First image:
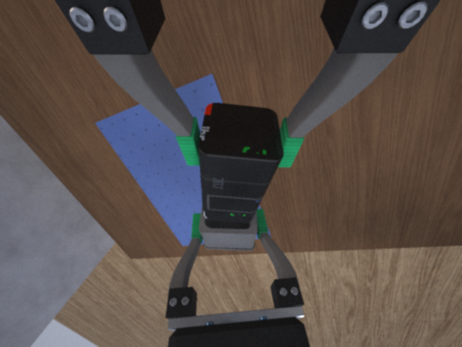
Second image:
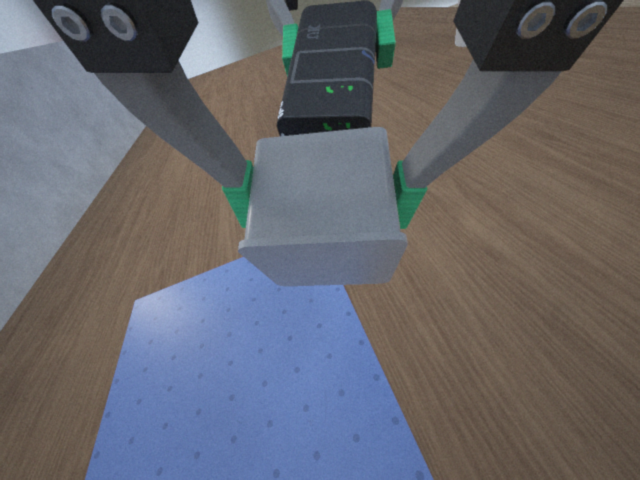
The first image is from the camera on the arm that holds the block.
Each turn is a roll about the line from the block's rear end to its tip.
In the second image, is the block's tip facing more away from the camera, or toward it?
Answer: toward
